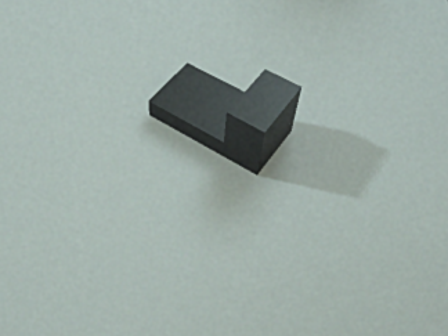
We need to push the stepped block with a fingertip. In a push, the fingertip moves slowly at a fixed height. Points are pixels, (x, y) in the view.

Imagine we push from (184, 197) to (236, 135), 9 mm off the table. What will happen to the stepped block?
It slides, and turns counterclockwise by about 40° (seen from above).
